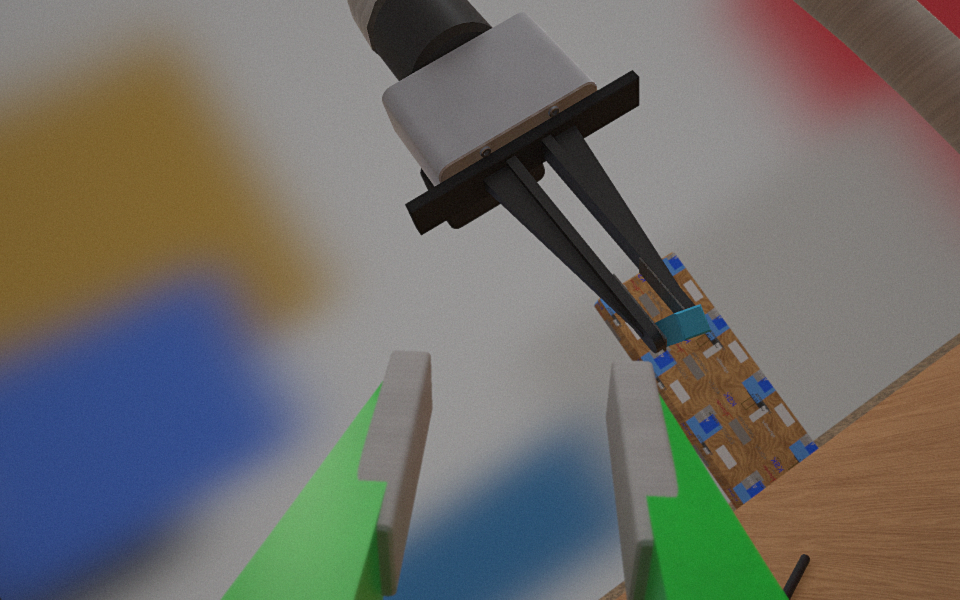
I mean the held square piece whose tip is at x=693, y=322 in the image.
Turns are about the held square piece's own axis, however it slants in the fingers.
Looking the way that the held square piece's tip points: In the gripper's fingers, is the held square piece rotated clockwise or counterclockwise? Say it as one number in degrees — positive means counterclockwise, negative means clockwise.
12.4
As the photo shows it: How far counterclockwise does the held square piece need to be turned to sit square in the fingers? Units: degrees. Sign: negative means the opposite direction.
12.4
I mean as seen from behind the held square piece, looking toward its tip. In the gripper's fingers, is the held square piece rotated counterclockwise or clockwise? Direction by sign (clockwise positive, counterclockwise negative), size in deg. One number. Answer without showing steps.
-12.4
